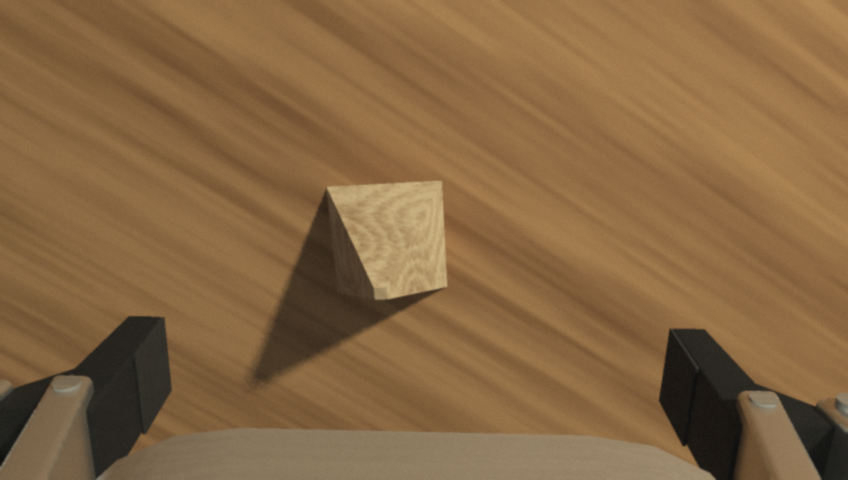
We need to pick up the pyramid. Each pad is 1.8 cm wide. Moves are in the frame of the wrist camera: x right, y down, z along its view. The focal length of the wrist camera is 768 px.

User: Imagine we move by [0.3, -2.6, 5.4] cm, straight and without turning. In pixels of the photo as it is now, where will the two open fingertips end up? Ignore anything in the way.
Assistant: [241, 235] and [616, 244]

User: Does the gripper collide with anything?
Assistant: Yes

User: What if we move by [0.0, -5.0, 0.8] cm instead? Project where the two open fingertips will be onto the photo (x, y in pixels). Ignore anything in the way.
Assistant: [180, 127] and [652, 139]

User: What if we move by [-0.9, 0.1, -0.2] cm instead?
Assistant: [124, 361] and [624, 372]

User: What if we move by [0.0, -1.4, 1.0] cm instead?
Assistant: [183, 288] and [650, 299]
